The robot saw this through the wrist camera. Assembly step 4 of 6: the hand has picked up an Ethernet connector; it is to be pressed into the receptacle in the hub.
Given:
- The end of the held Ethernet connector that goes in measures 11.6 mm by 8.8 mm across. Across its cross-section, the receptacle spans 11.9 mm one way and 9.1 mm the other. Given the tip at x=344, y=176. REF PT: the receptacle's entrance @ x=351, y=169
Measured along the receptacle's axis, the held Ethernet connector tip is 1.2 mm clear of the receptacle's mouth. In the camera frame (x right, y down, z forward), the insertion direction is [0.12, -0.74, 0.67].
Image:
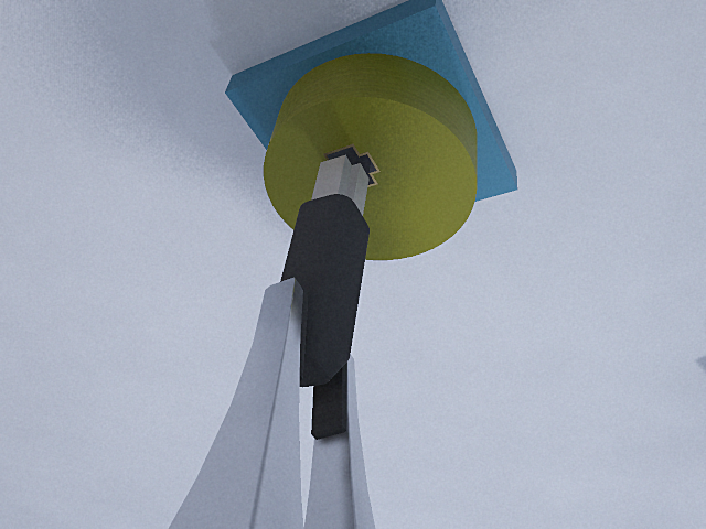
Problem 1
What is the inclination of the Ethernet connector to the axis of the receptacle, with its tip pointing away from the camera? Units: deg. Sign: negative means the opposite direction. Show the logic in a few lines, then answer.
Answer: If it were straight, the Ethernet connector would be seen about 41° from end-on
It's seen about 41° from end-on
Its tail end leans 41 - 41 = 0°
Final answer: 0

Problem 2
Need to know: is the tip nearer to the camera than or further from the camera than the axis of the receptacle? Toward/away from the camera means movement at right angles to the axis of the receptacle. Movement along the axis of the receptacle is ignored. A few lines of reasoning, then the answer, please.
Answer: Tip at x=344, y=176, receptacle at x=351, y=169
Gap along the axis ≈ 1.2 mm
Pushed straight in, it lands at x=344, y=172
Its miss has a component of 4.8 px further from the camera
Scale that way ≈ 3.2 px/mm
Offset = 4.8 / 3.2 = 1.5 mm
Final answer: further

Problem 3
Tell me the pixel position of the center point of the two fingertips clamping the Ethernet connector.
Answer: x=312, y=321

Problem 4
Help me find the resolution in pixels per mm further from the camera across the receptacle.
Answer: 3.2

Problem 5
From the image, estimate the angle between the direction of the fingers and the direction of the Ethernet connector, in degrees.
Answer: 8

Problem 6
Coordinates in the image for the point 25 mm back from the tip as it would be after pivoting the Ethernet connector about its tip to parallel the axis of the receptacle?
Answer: x=328, y=252
